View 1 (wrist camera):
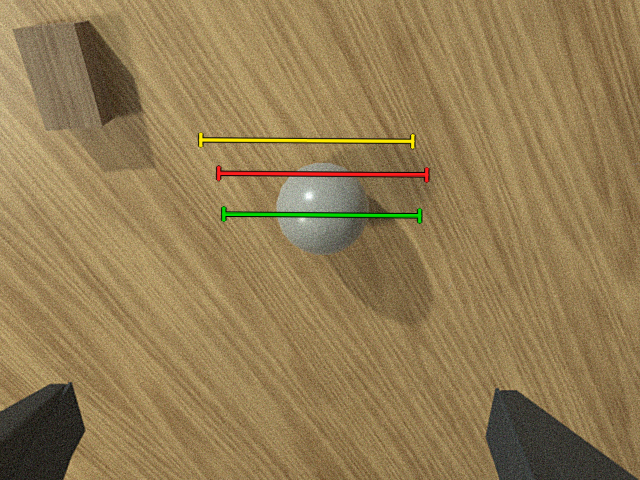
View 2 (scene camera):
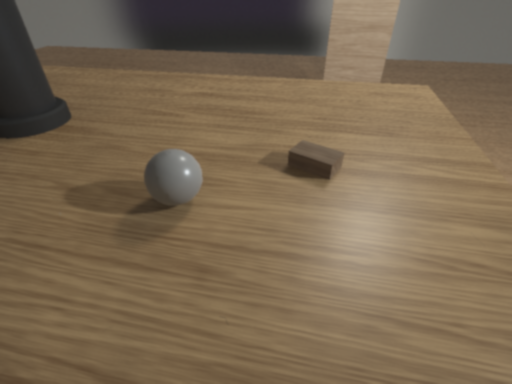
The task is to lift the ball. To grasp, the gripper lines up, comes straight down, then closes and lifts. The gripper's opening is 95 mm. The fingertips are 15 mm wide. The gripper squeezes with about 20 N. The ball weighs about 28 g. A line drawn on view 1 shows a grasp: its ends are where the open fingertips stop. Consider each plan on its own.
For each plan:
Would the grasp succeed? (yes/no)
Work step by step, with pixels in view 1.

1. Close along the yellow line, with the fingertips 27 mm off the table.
Open fingertips: [200, 139] and [412, 141]
Way in: clear.
Between the pads: nothing. They close 6 mm to the side of it.
Answer: no

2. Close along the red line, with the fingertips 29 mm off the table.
Open fingertips: [218, 173] and [426, 174]
Way in: clear.
The fingers overlap it by 11 mm from their tips.
They meet a corner or a slope.
That's too steep for friction to hold.
Answer: no
